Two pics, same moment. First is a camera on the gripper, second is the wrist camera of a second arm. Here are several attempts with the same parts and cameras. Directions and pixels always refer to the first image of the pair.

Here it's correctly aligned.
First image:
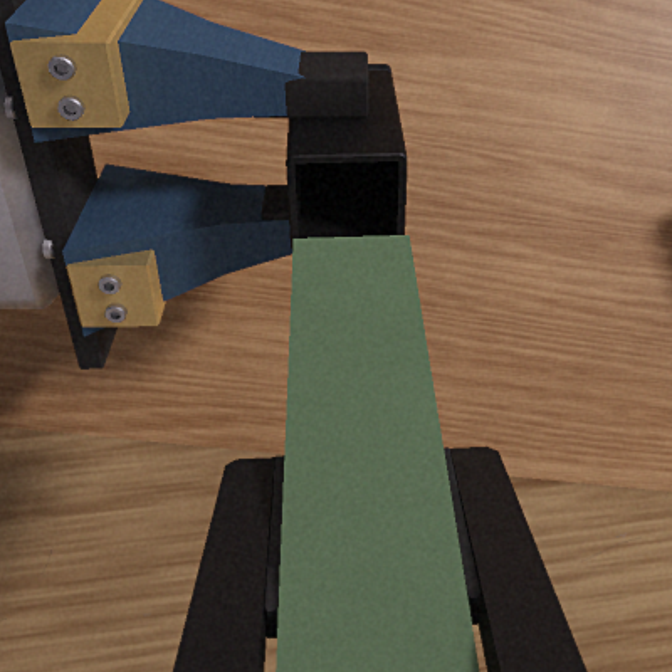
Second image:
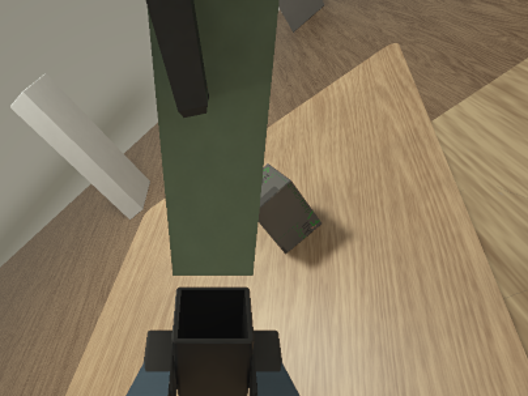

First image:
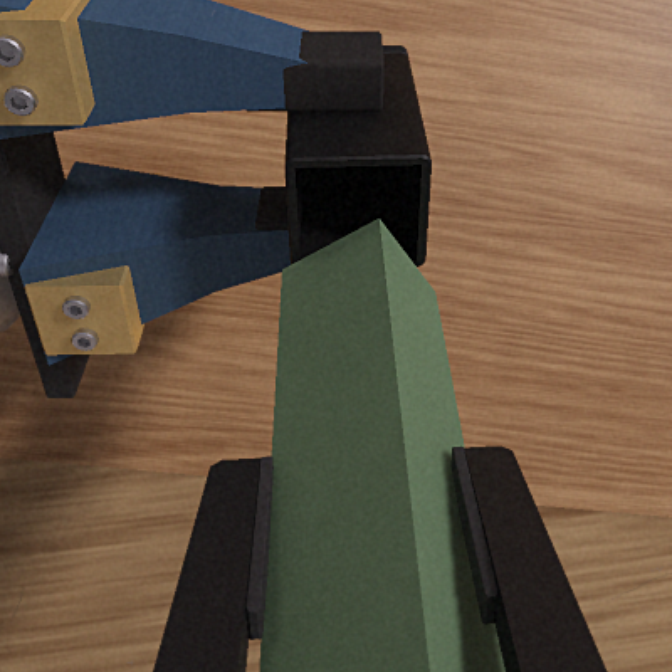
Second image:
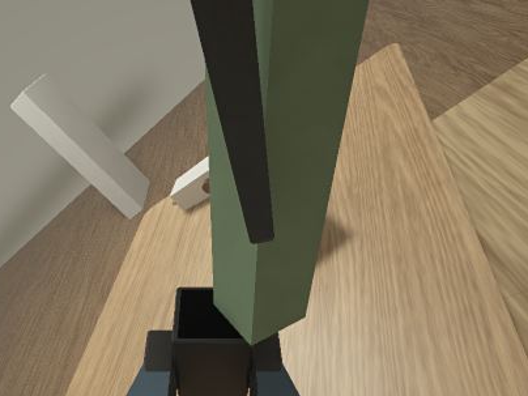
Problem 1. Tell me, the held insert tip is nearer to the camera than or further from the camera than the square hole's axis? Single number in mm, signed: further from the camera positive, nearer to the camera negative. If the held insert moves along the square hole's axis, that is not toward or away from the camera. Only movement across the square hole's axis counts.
13.5
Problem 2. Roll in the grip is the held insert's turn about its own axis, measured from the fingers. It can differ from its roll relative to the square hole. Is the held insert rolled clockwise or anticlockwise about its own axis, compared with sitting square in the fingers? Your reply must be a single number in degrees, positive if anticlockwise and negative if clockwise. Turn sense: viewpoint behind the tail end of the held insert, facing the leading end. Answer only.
32
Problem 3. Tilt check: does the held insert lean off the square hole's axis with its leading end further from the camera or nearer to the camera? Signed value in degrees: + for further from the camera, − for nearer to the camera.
2
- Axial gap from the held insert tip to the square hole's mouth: 0.5 mm

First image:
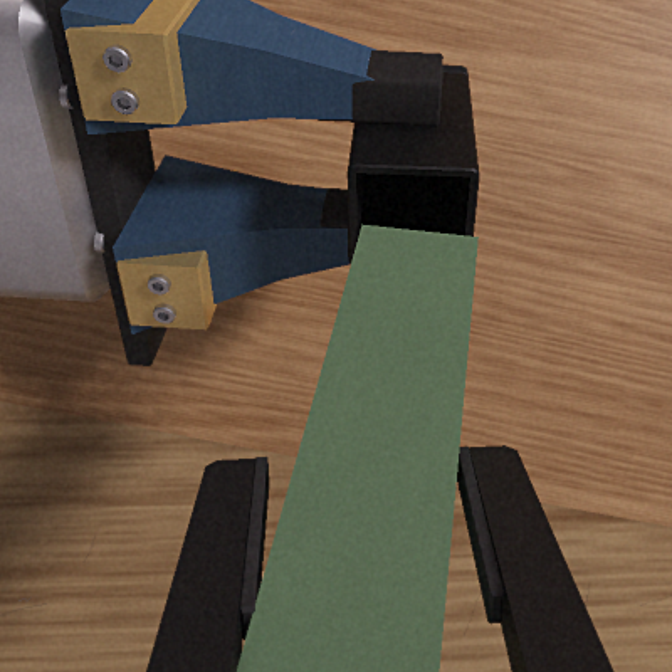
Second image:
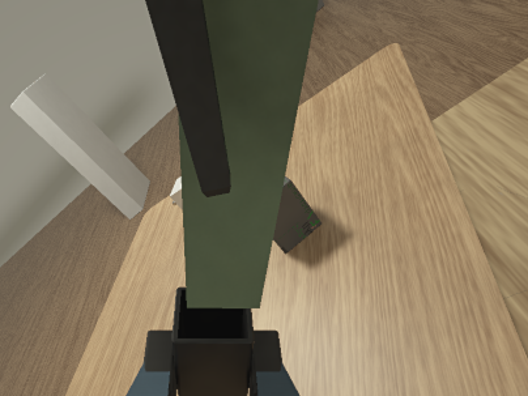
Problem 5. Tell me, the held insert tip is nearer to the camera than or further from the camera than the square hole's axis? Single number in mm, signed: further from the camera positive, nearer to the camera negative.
2.8
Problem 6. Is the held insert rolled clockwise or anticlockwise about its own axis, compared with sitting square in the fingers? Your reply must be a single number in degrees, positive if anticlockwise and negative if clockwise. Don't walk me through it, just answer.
0
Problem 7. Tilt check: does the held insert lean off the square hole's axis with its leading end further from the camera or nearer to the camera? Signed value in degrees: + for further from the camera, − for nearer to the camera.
-1
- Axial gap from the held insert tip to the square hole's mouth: 11.5 mm

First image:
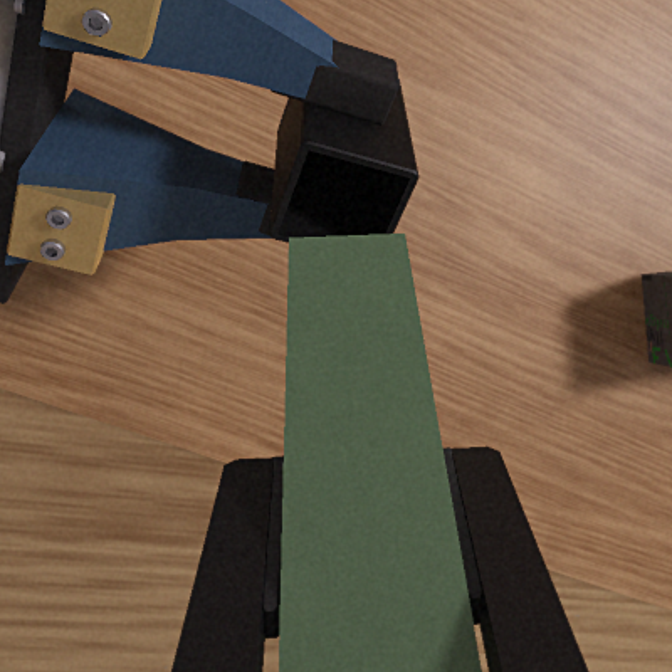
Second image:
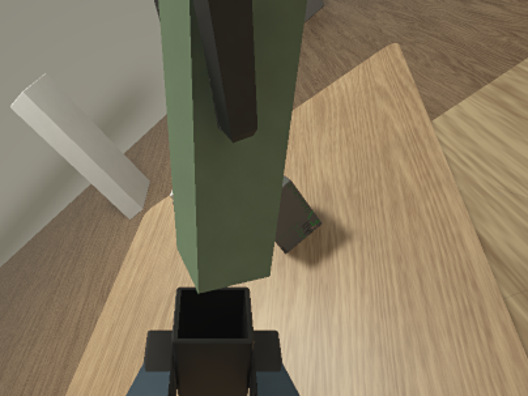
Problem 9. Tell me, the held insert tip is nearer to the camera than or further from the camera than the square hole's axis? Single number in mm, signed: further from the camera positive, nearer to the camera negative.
2.6
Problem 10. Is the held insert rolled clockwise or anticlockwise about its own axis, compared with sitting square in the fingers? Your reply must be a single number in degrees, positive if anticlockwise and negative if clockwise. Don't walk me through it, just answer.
0
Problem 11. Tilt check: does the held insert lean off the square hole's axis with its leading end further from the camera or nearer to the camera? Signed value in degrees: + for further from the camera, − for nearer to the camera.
0
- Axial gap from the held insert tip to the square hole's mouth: 18.3 mm
